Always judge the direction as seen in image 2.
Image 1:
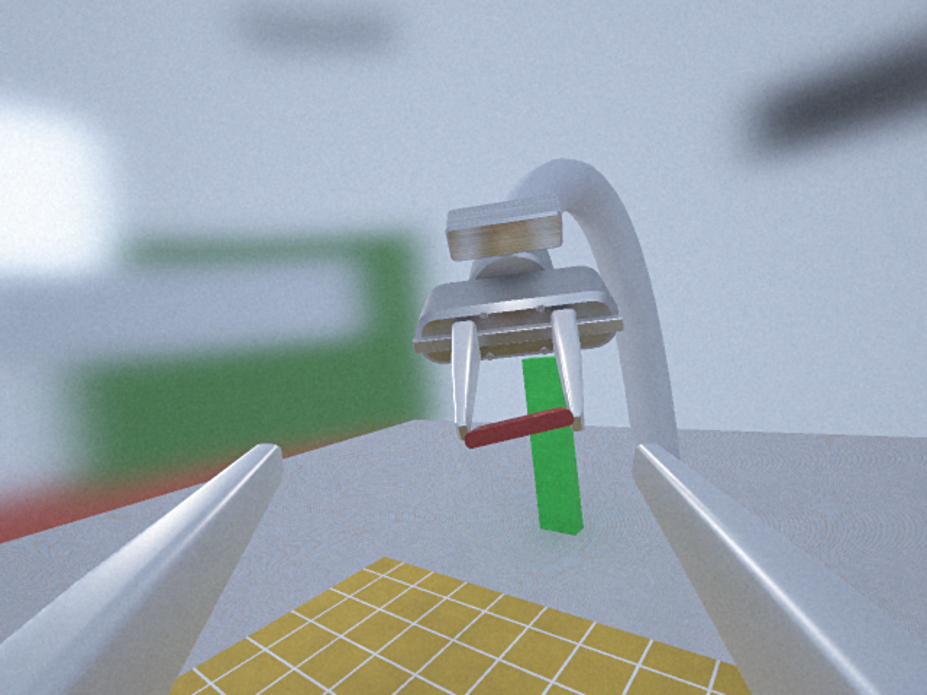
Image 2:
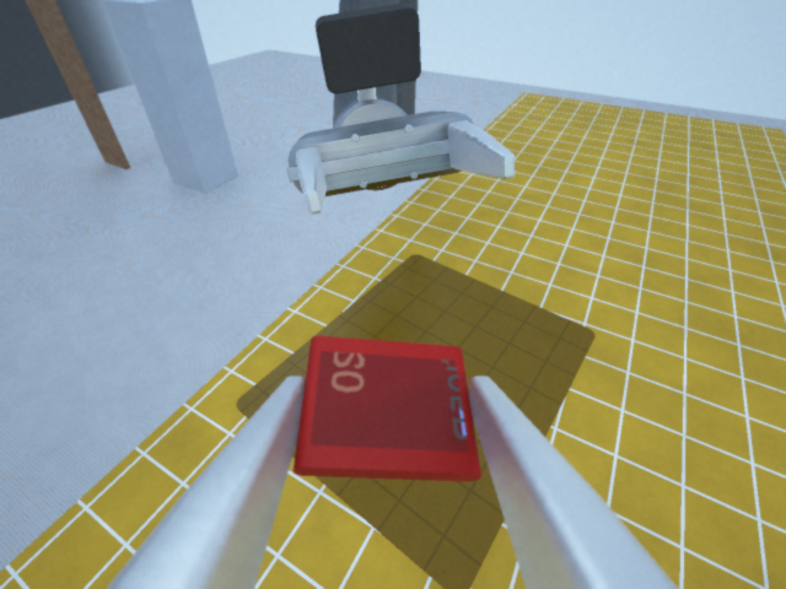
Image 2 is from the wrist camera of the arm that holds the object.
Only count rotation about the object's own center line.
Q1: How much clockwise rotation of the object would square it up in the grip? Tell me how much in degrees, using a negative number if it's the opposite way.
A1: -9
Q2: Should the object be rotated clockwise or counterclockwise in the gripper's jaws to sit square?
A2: counterclockwise
